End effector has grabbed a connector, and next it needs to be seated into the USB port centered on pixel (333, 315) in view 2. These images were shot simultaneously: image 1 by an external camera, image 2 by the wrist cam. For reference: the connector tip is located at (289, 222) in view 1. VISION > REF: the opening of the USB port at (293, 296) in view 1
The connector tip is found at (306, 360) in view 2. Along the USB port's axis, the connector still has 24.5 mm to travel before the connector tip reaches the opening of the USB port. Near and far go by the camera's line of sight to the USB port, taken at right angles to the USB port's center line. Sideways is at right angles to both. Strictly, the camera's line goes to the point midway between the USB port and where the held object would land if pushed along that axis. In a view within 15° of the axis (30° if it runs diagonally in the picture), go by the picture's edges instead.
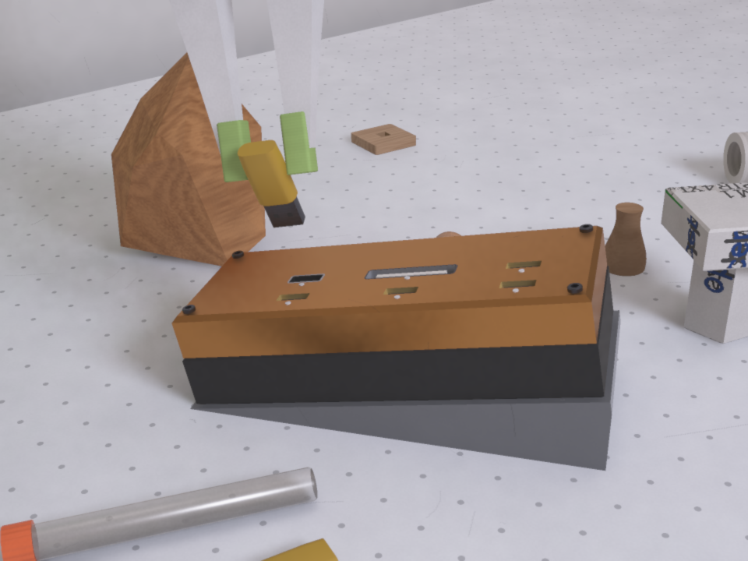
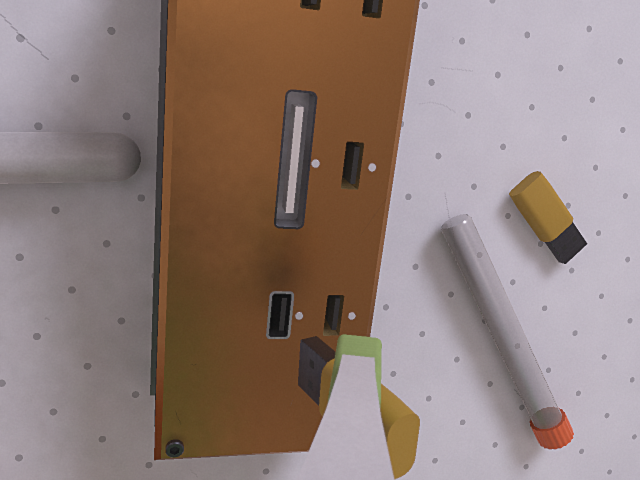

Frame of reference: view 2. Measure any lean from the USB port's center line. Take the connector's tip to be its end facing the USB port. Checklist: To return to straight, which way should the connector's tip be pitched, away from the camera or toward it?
The tip should be pitched 8.7° away from the camera.
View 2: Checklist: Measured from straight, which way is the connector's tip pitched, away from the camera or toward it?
The tip is pitched 8.7° toward the camera.
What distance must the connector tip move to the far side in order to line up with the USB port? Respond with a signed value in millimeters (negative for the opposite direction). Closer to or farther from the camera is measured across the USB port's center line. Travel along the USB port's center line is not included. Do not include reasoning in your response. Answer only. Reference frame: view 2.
6.2
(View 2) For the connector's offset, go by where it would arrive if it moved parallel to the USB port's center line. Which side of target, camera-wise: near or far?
Near.
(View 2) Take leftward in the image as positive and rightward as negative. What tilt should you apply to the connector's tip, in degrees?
-17.0°
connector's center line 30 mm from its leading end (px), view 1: (261, 159)
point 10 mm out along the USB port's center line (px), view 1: (286, 272)
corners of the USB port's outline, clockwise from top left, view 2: (327, 295), (344, 295), (339, 335), (322, 335)
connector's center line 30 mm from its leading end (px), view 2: (385, 432)
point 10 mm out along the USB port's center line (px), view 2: (342, 332)
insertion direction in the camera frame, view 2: [-0.23, -0.32, 0.92]
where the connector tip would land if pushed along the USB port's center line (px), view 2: (289, 314)
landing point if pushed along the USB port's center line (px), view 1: (304, 281)
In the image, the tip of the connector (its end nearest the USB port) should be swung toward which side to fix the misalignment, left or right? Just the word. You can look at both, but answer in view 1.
left
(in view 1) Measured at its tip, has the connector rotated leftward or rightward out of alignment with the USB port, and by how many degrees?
Rightward, 7.6°
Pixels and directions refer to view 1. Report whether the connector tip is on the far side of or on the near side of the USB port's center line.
far side
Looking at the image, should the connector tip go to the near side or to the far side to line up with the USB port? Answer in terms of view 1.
near side
